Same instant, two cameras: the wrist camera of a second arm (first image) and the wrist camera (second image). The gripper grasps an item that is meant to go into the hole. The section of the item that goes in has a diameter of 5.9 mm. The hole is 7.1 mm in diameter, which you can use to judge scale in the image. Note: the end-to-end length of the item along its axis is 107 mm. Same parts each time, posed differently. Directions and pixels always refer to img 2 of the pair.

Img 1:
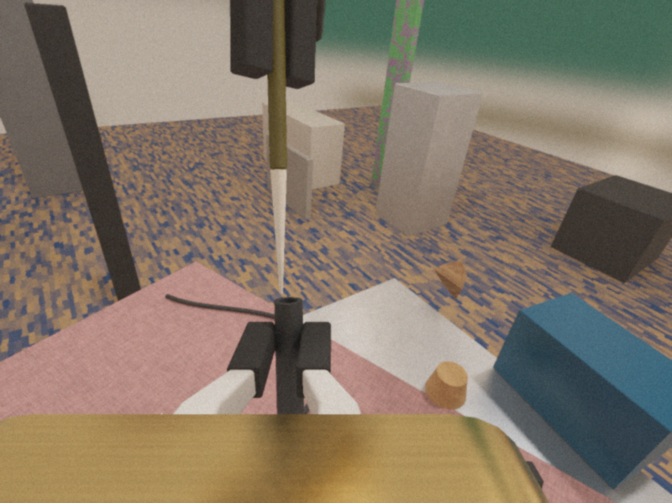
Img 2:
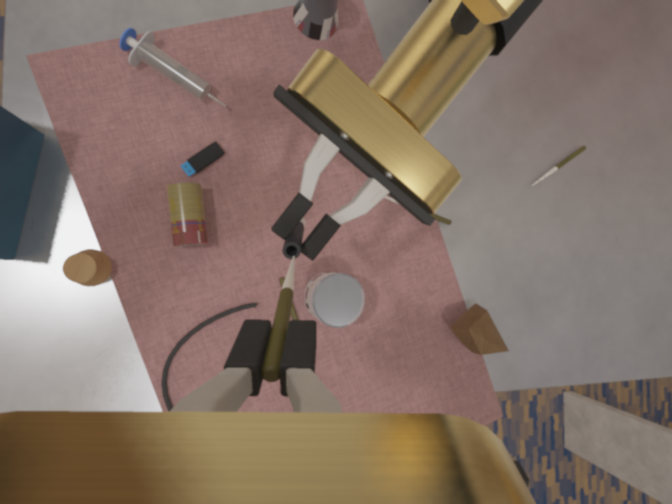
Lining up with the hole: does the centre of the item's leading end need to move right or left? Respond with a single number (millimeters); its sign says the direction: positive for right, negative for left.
-2

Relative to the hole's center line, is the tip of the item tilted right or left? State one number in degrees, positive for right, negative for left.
0

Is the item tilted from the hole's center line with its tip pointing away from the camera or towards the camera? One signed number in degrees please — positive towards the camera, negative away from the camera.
0

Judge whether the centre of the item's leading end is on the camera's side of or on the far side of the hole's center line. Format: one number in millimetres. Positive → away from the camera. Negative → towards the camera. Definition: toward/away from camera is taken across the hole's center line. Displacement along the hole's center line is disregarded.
3

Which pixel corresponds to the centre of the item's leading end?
(293, 256)

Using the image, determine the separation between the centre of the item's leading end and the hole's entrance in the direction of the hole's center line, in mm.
3 mm

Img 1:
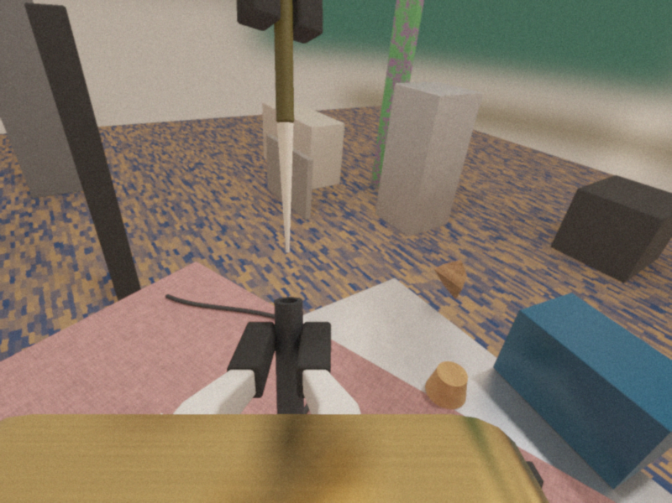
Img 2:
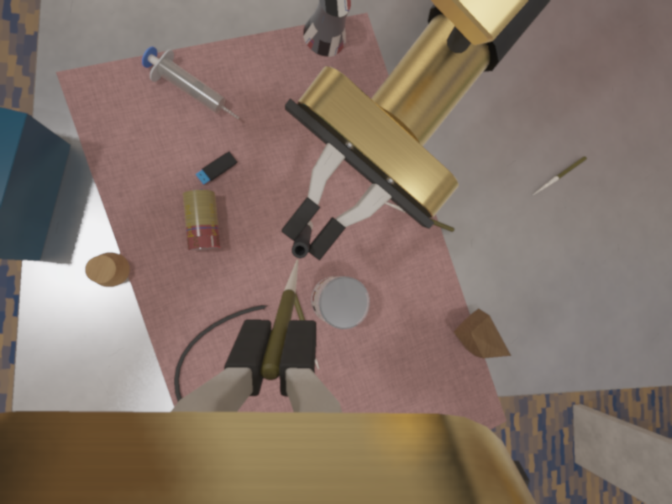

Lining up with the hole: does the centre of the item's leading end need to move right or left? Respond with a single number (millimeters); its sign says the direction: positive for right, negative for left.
0

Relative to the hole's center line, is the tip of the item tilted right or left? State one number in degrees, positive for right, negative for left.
0

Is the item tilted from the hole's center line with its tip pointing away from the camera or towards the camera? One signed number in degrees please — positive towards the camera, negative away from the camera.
0

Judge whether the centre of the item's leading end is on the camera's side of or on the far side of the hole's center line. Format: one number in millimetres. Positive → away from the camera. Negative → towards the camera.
0

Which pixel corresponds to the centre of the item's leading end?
(297, 260)

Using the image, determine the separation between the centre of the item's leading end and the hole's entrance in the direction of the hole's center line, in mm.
19 mm

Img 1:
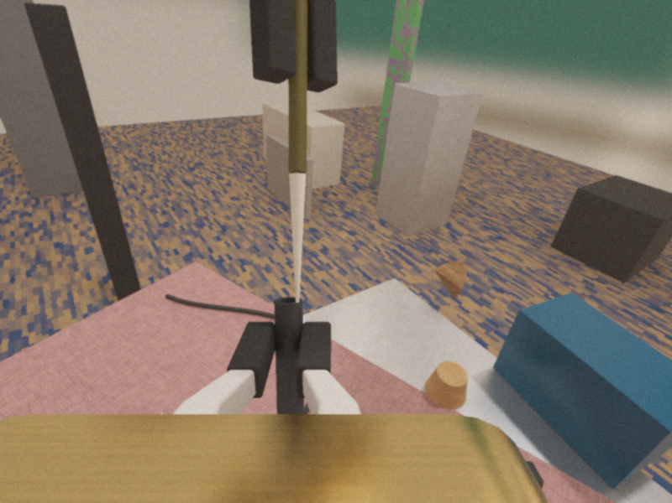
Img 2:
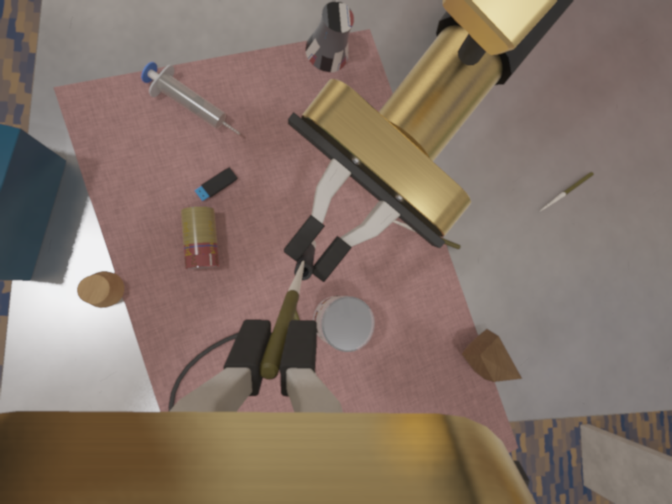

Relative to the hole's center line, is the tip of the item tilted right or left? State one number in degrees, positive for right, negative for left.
2

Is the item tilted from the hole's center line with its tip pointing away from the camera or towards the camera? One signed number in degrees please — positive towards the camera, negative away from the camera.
2

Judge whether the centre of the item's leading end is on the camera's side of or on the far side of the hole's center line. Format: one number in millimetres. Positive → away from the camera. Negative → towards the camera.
-7

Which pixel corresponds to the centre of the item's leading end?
(303, 261)

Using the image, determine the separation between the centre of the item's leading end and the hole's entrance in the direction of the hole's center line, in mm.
1 mm

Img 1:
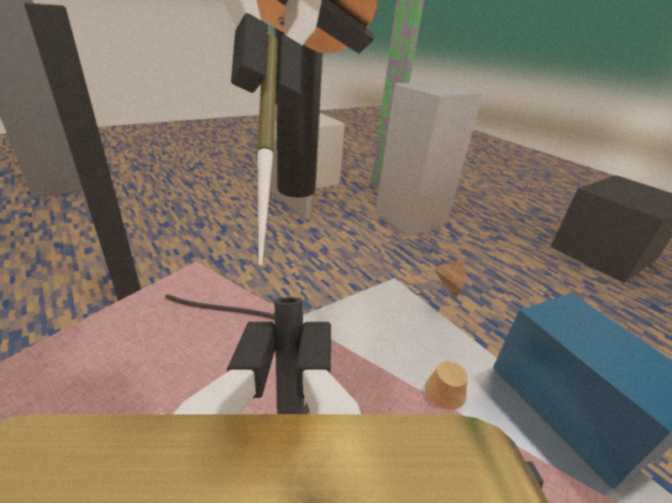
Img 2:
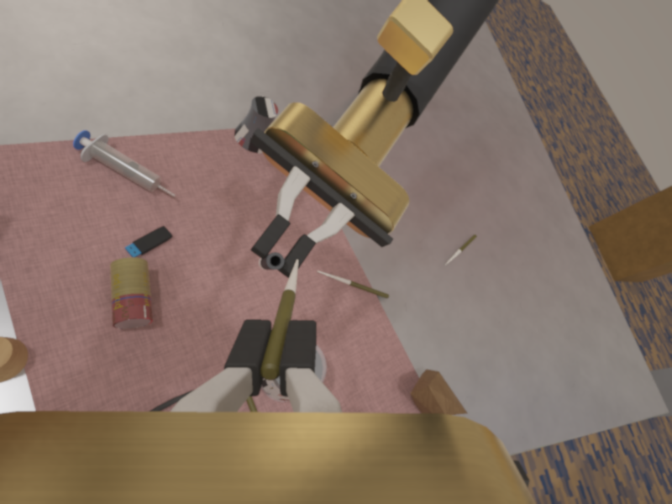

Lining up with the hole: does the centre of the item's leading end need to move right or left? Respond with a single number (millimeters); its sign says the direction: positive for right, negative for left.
-11

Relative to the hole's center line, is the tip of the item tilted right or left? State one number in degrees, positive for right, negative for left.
14

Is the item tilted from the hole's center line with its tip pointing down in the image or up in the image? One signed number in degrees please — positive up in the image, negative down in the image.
22

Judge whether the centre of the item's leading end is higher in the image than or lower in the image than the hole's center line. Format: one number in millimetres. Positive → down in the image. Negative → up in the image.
0

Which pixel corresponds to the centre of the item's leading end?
(297, 260)

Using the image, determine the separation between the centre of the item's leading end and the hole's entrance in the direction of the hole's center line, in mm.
15 mm
